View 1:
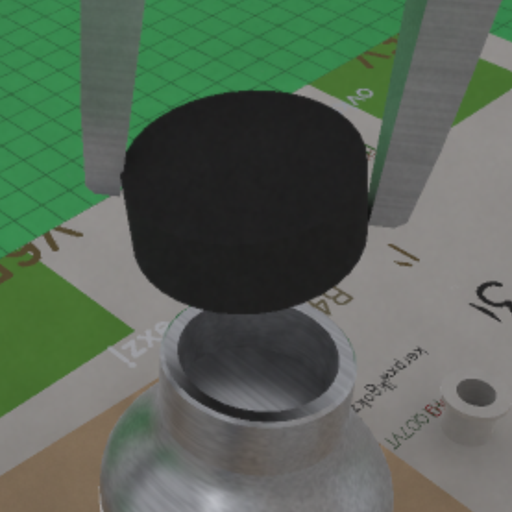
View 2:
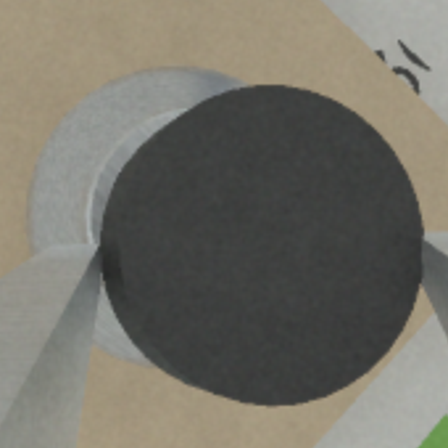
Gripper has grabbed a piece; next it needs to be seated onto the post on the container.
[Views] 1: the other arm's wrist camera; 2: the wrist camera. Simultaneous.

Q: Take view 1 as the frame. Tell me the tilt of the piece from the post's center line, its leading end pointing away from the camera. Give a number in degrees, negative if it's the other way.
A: 4

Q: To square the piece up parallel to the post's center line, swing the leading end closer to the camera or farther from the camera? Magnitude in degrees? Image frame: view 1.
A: closer, 4°

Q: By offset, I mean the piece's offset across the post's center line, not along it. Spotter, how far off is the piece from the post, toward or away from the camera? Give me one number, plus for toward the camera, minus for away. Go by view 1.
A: -4.6 mm

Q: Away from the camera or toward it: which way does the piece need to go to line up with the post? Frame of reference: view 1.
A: toward

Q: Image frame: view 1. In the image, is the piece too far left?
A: Yes

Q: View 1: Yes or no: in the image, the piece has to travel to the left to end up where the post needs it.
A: No

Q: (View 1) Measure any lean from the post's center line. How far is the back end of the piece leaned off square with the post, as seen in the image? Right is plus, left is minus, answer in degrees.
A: -7°

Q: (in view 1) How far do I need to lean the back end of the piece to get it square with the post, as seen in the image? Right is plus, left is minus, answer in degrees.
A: 7°

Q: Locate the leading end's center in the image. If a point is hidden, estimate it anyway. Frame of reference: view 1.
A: (247, 232)

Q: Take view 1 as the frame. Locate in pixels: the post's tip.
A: (257, 352)

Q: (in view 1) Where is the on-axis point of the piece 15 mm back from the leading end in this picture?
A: (242, 179)

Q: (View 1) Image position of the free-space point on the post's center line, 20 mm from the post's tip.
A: (264, 286)

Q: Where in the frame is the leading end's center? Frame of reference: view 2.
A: (242, 248)

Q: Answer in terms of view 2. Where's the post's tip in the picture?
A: (198, 219)

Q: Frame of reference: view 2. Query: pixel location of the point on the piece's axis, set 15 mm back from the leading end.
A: (268, 245)

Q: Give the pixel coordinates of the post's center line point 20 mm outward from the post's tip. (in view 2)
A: (209, 219)

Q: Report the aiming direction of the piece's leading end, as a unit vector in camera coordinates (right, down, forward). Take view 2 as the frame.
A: [-0.25, 0.08, 0.97]

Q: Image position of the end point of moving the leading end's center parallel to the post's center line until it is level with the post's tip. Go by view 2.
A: (221, 243)

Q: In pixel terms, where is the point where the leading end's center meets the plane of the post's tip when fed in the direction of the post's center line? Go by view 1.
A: (237, 336)

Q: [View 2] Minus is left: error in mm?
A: 4.5 mm

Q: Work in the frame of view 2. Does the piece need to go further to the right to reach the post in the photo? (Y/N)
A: N
